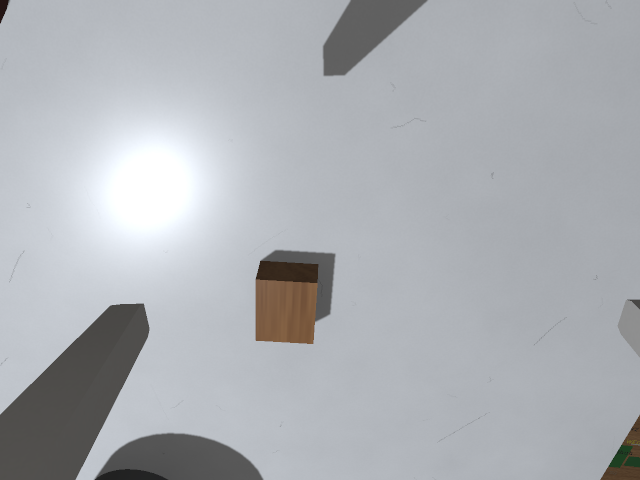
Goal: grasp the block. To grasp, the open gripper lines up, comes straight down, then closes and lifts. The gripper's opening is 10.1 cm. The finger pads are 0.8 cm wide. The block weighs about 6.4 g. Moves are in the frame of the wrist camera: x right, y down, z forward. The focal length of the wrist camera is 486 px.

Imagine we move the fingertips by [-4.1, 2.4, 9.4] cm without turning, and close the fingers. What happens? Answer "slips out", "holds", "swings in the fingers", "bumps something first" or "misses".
misses

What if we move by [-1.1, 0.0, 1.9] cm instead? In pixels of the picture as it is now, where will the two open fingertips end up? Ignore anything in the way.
[129, 304] and [528, 301]

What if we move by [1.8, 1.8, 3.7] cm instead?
[254, 359] and [605, 357]
